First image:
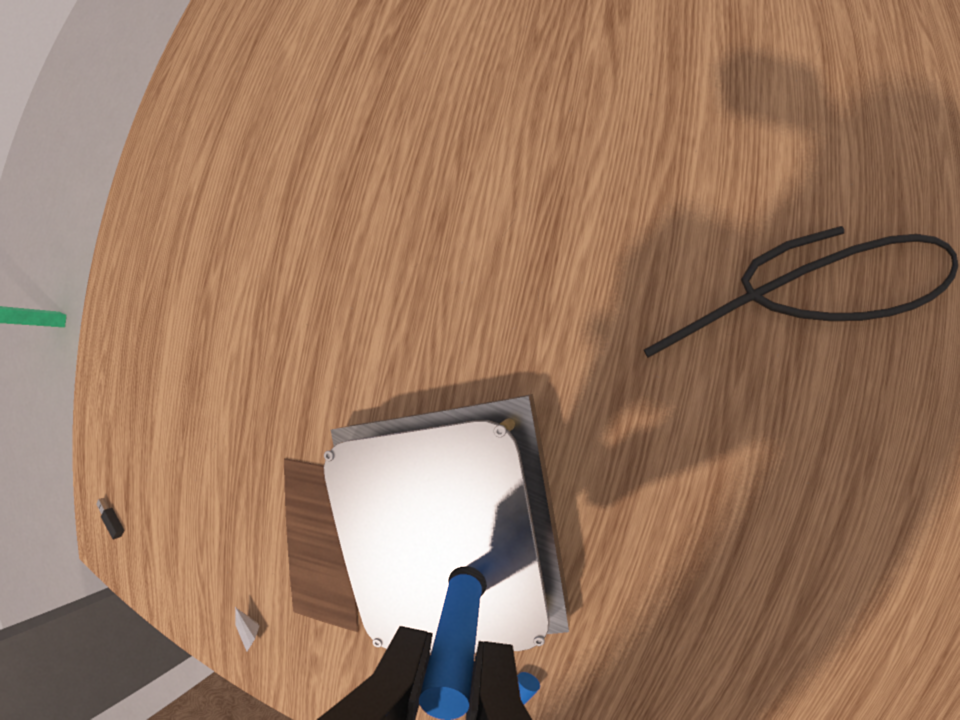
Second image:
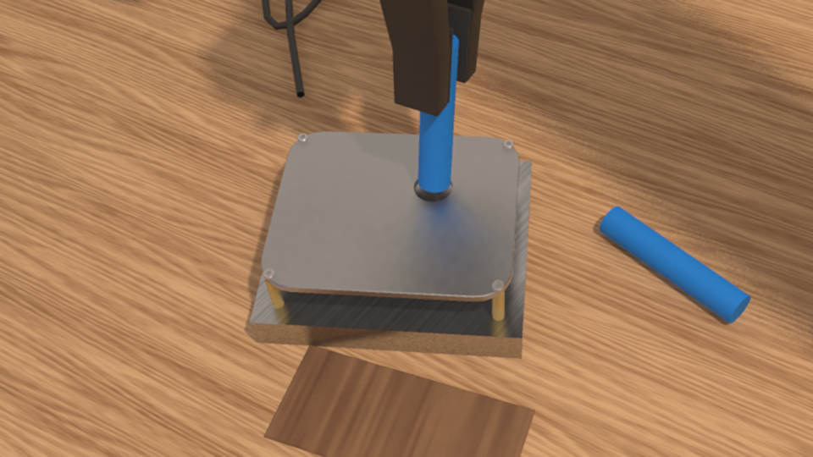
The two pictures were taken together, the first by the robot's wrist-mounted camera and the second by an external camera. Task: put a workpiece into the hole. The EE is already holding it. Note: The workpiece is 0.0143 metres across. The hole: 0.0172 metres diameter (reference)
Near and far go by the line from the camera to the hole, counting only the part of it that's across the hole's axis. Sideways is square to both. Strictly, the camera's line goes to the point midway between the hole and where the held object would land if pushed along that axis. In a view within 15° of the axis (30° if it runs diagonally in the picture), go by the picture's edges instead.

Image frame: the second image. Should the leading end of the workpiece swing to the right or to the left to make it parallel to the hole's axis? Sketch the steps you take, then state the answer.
Leading end at (434, 181)
30 mm back along its center line: (436, 126)
If it were straight, that would be at (430, 133)
The difference has a component of 7.0 px to the right
At about 2.42 px/mm, that's 7.0 / 2.42 = 2.9 mm
Its tail end leans asin(2.9 / 30) = 6° that way, so its leading end points to the left
So: right

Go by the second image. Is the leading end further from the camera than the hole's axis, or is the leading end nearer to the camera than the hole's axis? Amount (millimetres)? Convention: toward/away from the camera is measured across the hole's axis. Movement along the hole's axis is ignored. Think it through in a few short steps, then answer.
The second image: leading end at (434, 181), hole at (433, 186)
The first image: leading end at (464, 588), hole at (467, 583)
Let g be the gap along the axis, d the offset away from the second image's camera, and s the offset to the right in the second image
s ≈ 0.7 mm
In the second image it looks 2.2 mm out along the axis: 0.66 g + 0.75 d = 2.2
In the first image it looks 2.5 mm out along the axis: 0.51 g - 0.63 d + 0.59 s = 2.5
Solving: g = 3.7 mm, d = -0.3 mm
So: 0.3 mm nearer

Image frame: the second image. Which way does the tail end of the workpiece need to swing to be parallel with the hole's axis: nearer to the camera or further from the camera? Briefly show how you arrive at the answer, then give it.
If it were straight, the workpiece would be seen about 41° from end-on
It's seen about 50° from end-on
Its tail end leans 50 - 41 = 9° further from the camera, so its leading end points nearer to the camera
So: nearer
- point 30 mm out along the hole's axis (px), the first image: (446, 618)
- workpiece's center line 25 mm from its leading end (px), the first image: (458, 621)
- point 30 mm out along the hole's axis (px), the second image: (429, 139)
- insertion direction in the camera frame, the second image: [0.08, 0.62, 0.78]
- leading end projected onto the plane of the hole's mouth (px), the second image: (434, 187)
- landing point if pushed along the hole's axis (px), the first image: (466, 585)
